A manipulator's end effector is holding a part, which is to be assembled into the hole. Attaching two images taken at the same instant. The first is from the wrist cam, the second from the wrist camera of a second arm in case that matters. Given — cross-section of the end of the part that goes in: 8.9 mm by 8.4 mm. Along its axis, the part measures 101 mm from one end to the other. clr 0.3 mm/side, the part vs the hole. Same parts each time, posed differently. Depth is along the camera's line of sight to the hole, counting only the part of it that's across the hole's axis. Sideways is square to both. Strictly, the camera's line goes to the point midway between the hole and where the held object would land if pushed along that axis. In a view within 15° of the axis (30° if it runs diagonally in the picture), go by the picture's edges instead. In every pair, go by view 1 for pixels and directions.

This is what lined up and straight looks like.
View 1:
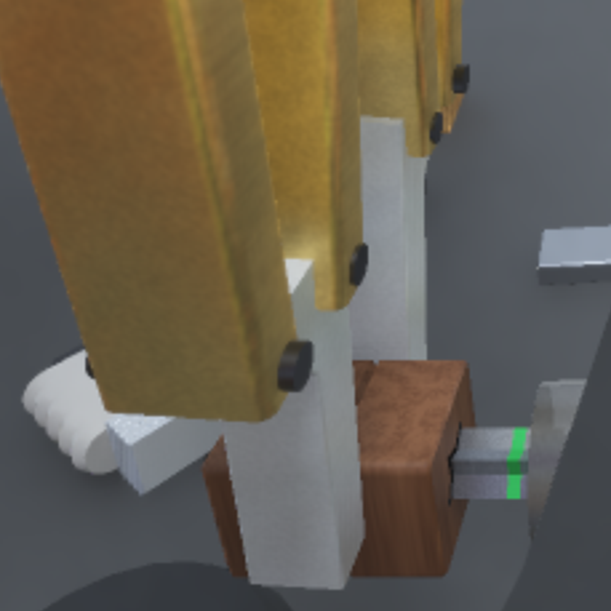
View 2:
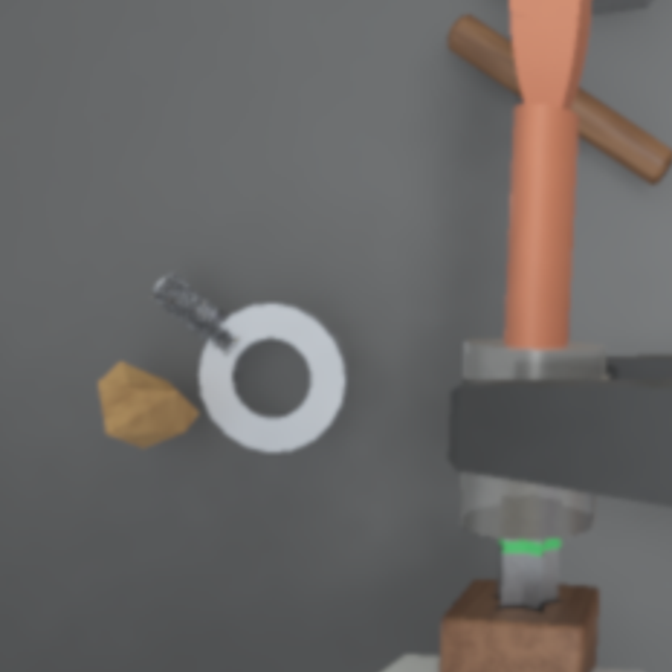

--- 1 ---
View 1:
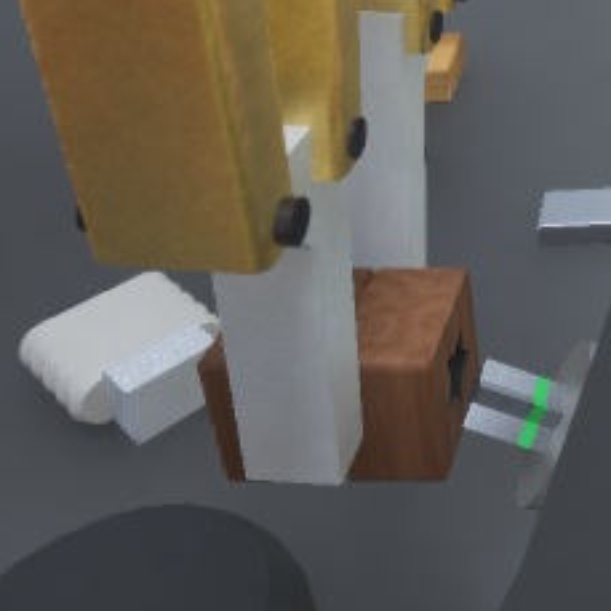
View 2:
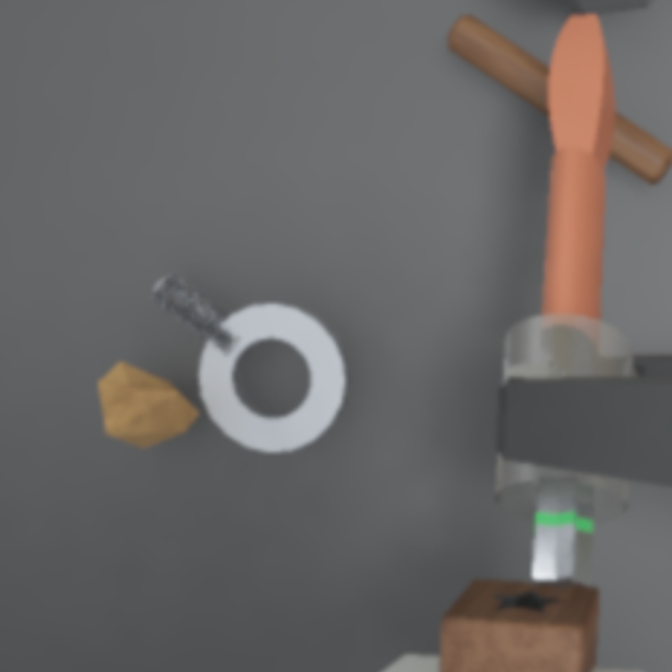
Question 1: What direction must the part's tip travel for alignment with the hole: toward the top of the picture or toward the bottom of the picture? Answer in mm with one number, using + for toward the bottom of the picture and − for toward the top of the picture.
-3
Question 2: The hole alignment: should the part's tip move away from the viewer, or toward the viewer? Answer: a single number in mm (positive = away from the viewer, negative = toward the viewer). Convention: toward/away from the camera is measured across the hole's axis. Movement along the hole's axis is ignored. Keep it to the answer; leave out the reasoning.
4
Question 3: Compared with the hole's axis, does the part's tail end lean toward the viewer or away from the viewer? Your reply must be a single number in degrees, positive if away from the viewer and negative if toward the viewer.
22.6
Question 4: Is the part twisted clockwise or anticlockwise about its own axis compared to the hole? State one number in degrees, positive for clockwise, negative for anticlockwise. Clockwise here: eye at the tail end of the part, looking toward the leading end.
5.6
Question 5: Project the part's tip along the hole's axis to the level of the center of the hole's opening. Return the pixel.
(448, 393)

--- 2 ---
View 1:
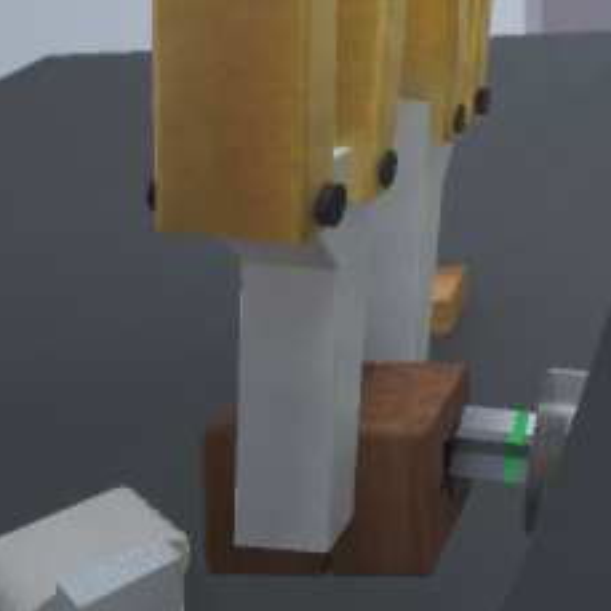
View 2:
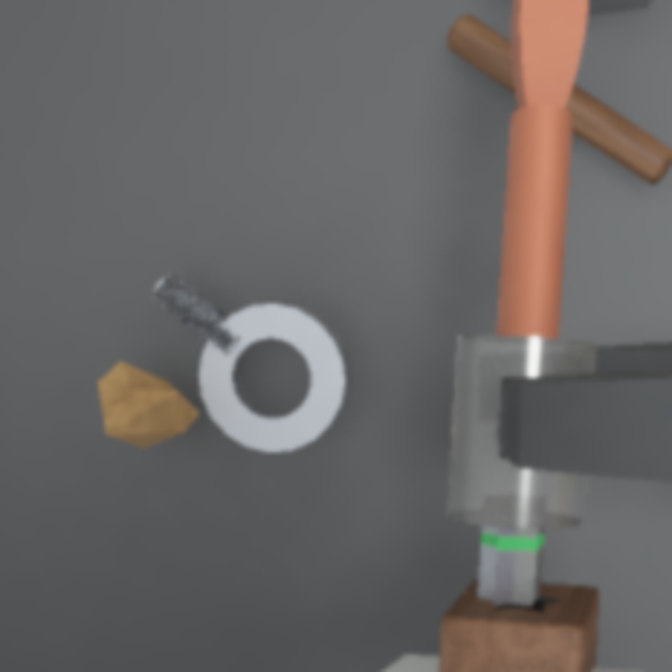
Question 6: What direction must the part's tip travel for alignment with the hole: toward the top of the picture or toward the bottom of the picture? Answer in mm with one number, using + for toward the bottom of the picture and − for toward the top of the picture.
3
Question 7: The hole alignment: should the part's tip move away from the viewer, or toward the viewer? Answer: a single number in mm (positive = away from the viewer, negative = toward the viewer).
0
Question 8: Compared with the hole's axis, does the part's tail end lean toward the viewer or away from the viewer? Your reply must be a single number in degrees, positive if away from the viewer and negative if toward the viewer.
3.1
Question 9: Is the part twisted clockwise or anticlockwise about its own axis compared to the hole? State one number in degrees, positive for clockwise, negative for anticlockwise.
-17.5
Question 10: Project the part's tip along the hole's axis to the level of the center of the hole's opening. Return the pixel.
(454, 440)

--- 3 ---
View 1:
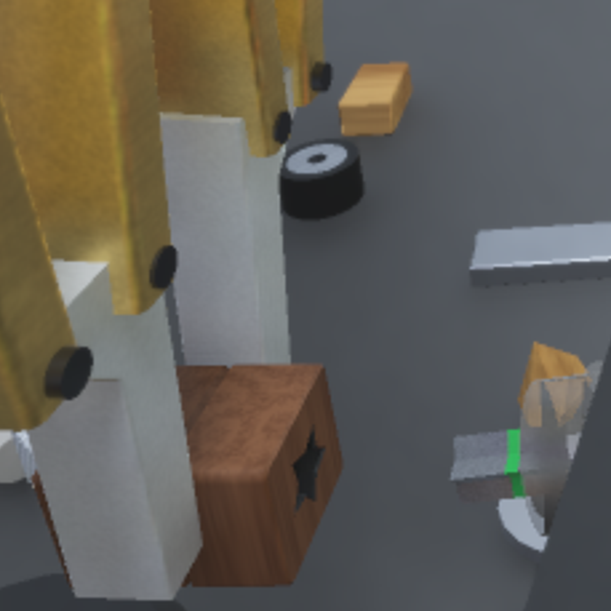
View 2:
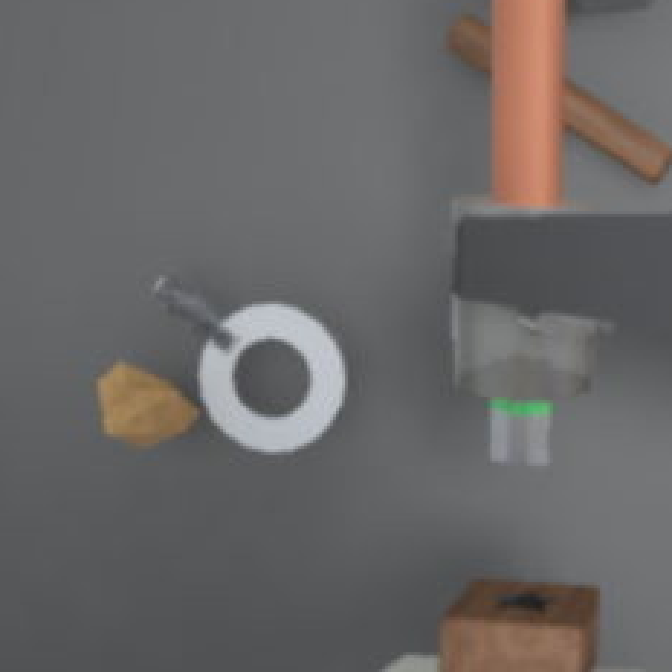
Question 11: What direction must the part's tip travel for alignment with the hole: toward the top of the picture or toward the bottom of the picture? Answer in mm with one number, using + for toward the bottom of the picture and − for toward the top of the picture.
0
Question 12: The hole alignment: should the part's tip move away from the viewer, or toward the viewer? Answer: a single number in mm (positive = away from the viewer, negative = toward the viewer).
-2
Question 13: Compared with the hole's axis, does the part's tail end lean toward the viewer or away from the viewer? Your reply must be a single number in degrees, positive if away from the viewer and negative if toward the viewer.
-5.5
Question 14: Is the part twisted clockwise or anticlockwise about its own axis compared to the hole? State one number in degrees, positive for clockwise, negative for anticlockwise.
-25.6
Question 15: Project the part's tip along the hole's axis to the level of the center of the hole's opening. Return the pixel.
(314, 468)

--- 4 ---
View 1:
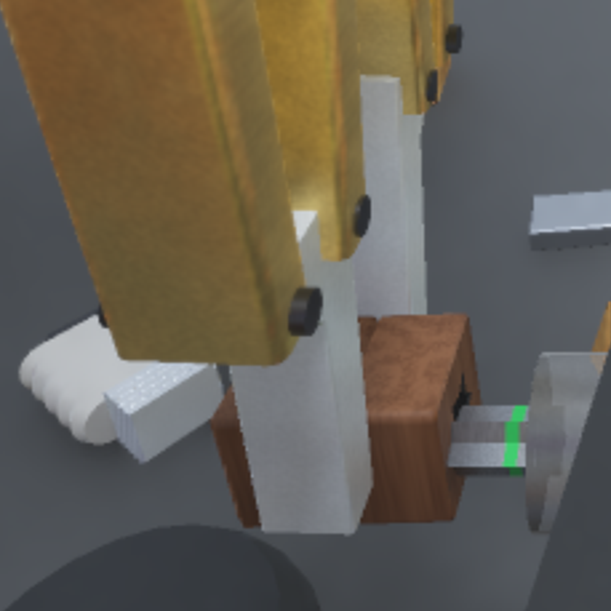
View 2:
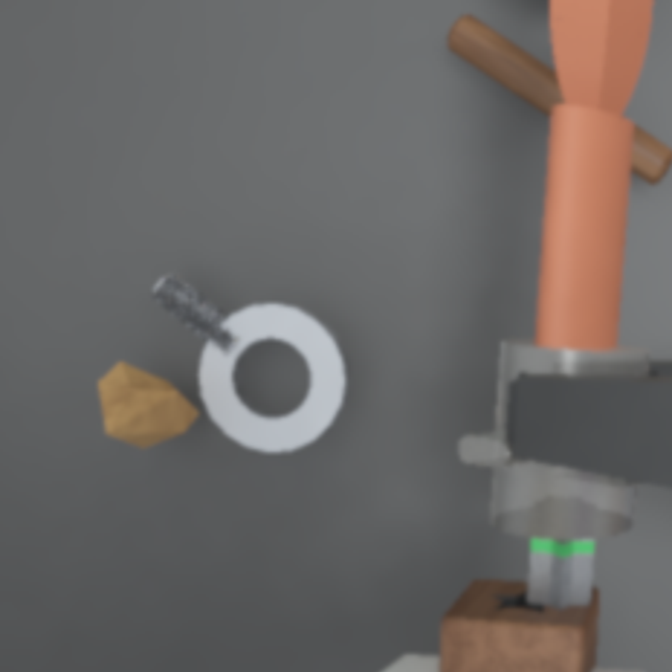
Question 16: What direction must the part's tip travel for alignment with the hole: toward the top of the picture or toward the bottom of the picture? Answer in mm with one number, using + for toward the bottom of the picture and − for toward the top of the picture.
-4
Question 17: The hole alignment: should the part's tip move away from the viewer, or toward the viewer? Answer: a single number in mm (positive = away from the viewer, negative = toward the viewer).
3
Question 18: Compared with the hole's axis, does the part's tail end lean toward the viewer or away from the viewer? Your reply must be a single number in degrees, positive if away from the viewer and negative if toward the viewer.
-0.6
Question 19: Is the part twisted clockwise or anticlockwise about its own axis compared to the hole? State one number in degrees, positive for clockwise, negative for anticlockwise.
24.9
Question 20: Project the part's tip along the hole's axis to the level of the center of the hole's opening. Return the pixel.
(453, 441)

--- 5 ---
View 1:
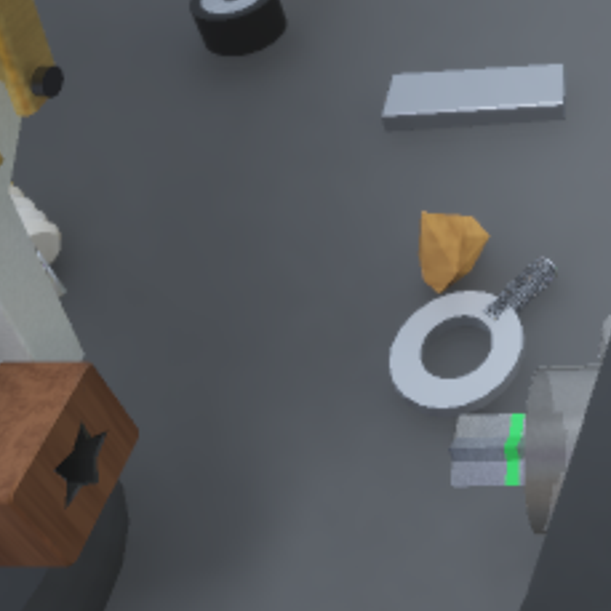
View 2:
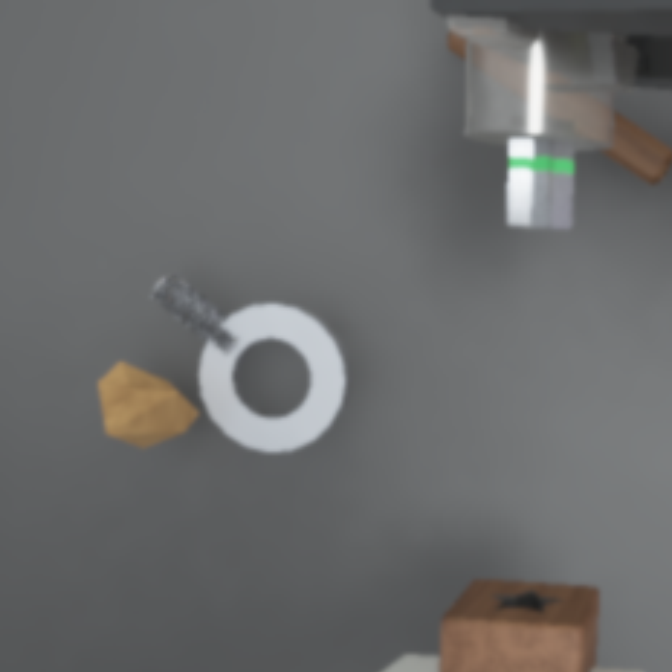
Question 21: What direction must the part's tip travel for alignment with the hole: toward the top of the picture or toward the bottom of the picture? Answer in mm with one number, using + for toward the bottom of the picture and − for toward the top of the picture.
1
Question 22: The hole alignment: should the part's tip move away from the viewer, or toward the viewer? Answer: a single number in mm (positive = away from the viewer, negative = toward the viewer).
3
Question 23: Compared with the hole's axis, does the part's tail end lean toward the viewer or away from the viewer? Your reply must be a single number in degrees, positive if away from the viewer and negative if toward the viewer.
-1.7
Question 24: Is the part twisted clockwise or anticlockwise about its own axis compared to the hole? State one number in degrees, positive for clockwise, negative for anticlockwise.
12.8
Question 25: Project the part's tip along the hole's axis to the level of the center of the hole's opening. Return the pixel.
(74, 451)
